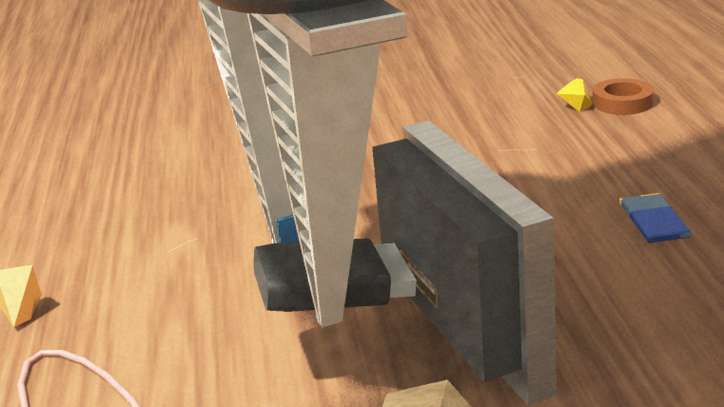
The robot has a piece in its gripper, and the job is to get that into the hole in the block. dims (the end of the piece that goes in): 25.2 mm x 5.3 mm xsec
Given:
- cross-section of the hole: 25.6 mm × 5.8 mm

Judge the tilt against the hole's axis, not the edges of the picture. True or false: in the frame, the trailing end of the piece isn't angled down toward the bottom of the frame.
True

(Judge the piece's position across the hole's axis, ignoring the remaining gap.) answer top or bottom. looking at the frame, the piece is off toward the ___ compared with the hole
top

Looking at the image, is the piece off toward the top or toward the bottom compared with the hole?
It's off toward the top of the image.

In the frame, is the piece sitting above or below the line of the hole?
Above

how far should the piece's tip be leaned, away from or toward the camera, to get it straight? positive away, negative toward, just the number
+2°

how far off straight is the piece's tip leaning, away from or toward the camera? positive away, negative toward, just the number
-2°
